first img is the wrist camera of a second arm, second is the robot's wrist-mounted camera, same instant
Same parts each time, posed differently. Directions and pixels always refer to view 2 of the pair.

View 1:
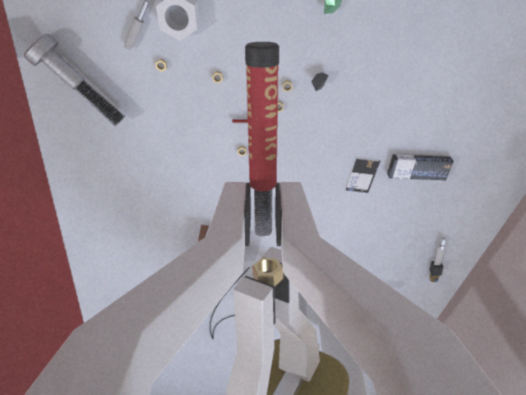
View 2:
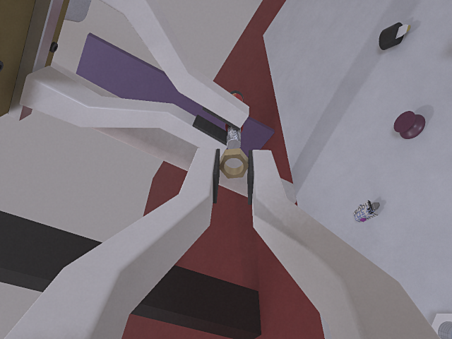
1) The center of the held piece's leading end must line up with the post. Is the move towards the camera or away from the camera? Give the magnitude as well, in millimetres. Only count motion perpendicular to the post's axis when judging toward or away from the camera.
1 mm away
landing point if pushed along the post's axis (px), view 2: (234, 142)

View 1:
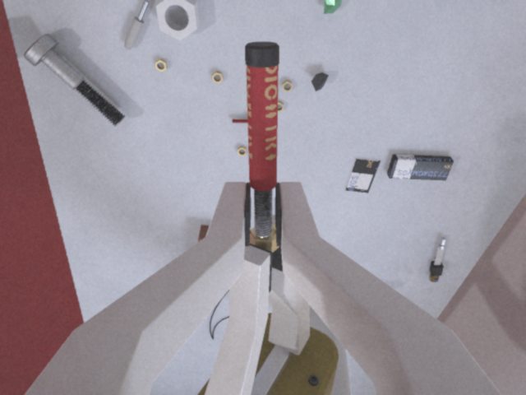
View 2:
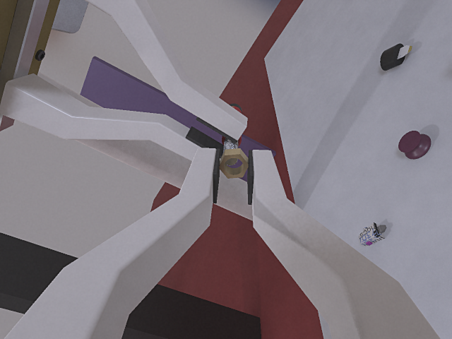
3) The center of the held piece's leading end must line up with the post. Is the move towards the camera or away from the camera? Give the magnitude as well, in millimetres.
0 mm
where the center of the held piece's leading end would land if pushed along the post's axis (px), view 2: (234, 159)
